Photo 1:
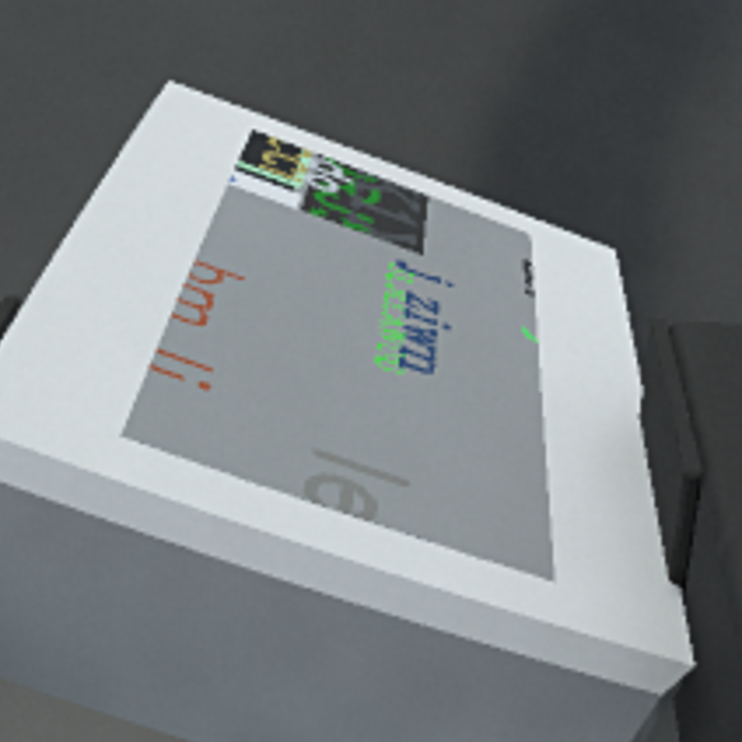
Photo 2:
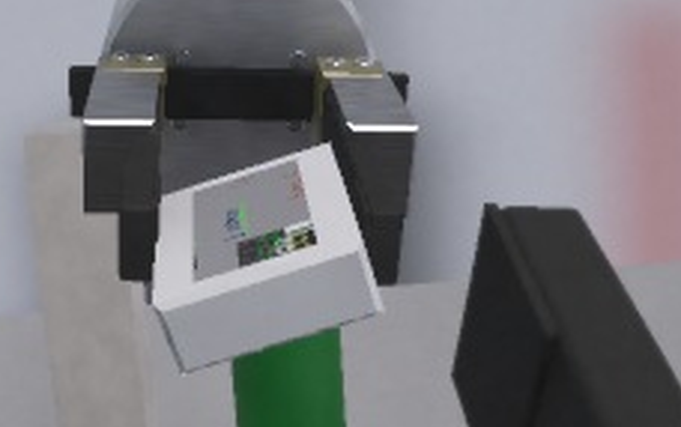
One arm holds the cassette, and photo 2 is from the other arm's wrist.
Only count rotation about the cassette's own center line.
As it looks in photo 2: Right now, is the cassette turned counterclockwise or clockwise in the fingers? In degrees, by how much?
20.3 deg counterclockwise

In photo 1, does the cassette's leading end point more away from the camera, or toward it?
away

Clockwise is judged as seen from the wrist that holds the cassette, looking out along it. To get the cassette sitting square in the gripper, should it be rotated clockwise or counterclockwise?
counterclockwise

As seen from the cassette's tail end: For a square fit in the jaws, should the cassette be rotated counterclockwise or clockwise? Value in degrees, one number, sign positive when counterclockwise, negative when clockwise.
+20.3

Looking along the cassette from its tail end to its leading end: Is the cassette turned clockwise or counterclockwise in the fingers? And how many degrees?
20.3 deg clockwise
